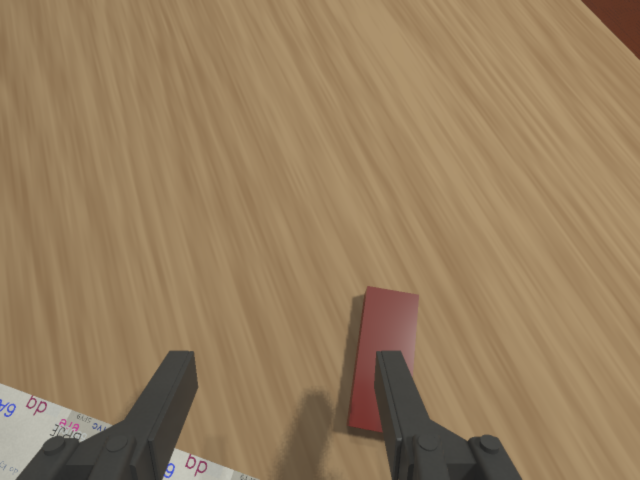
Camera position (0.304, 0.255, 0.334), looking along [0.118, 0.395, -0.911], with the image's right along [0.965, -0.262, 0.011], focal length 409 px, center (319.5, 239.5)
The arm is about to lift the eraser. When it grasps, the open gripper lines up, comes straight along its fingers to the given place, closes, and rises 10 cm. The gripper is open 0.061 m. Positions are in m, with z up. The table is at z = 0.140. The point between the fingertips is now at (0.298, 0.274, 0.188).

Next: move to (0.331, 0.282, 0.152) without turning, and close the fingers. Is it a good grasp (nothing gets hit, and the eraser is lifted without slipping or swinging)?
Yes.
